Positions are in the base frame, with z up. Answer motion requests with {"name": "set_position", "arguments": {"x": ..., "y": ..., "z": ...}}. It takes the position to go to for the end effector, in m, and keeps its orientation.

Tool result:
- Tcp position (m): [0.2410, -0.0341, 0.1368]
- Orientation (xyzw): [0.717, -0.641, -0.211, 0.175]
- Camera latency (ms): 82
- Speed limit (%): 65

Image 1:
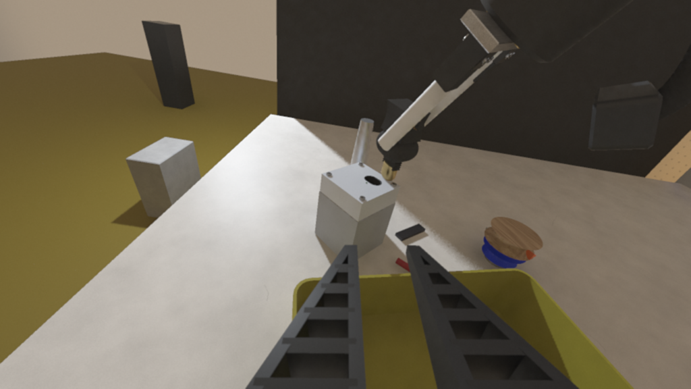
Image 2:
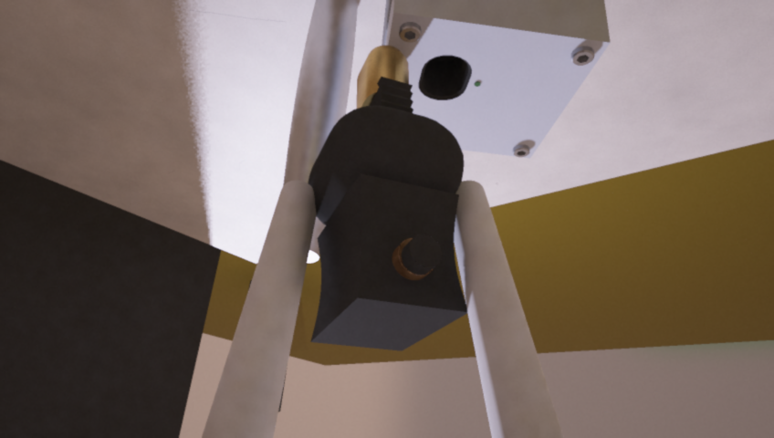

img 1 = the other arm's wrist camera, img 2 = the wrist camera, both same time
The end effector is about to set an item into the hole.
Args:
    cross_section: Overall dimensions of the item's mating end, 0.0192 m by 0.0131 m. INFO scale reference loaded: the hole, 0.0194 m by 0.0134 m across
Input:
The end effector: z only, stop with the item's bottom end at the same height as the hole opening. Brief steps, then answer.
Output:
Now at [0.2410, -0.0341, 0.1368]
Move by [0.0000, 0.0000, -0.0008]
x: 0.2410 + 0.0000 = 0.2410
y: -0.0341 + 0.0000 = -0.0341
z: 0.1368 - 0.0008 = 0.1360
Final answer: {"name": "set_position", "arguments": {"x": 0.2410, "y": -0.0341, "z": 0.1360}}
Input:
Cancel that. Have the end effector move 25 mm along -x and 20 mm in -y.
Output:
{"name": "set_position", "arguments": {"x": 0.2160, "y": -0.0541, "z": 0.1368}}
